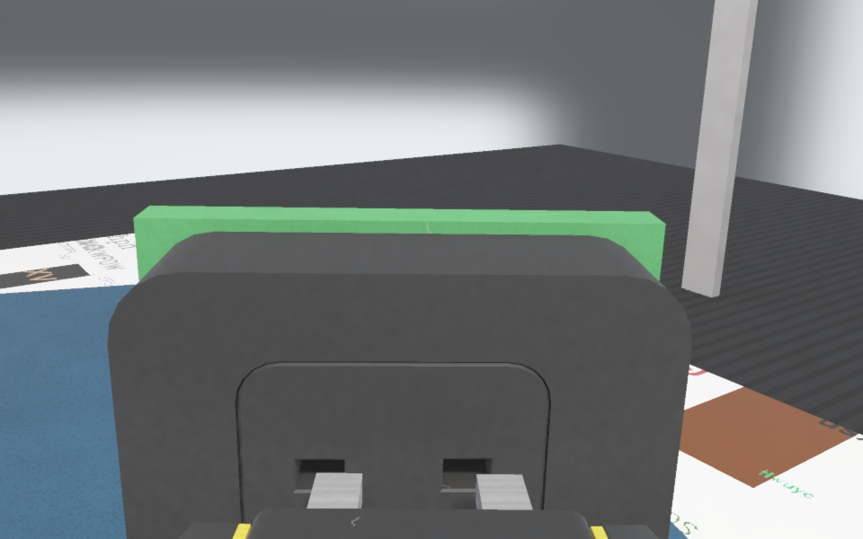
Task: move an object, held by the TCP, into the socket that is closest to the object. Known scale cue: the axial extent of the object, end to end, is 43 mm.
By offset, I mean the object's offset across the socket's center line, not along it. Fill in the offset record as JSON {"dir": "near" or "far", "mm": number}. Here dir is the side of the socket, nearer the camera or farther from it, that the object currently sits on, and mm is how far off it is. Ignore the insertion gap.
{"dir": "near", "mm": 3}

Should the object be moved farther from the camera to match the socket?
Yes

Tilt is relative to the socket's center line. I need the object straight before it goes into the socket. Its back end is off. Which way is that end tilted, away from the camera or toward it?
Toward the camera.

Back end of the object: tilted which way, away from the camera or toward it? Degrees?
Toward the camera, 6°

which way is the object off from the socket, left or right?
right

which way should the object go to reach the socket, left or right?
left
